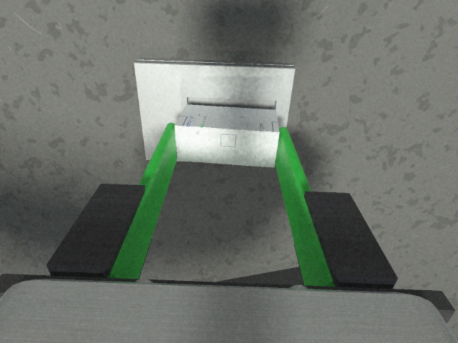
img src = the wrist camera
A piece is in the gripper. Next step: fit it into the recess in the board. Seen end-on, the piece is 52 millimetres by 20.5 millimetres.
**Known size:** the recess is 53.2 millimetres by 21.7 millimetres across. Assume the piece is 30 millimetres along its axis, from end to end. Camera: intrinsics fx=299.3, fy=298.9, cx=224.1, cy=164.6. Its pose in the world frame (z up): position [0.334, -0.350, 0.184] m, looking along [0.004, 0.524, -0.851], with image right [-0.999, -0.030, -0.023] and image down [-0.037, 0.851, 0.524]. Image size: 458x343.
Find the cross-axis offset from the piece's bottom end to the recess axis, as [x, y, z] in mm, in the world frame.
[-0.4, -2.3, 0.0]
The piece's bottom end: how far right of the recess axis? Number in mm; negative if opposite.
-0.4
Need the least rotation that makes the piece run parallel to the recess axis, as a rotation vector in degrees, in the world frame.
[0, -4, 0]
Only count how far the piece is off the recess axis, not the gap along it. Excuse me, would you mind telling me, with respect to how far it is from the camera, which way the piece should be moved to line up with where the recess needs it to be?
Nearer the camera
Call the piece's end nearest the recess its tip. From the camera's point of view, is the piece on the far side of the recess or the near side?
The far side
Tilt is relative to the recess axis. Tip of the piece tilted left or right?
Right
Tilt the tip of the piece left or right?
Left
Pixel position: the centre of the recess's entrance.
(230, 115)
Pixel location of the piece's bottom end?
(230, 123)
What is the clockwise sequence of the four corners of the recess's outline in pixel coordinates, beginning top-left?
(186, 97), (276, 100), (272, 133), (187, 130)
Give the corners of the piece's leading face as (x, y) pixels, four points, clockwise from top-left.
(186, 104), (276, 109), (272, 141), (187, 135)
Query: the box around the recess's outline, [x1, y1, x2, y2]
[186, 97, 276, 133]
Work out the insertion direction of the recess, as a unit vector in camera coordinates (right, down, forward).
[0.02, -0.52, 0.85]
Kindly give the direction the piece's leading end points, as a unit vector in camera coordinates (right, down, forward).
[0.09, -0.52, 0.85]
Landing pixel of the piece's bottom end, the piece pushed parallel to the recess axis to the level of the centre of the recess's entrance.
(230, 119)
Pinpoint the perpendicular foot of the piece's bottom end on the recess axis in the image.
(230, 119)
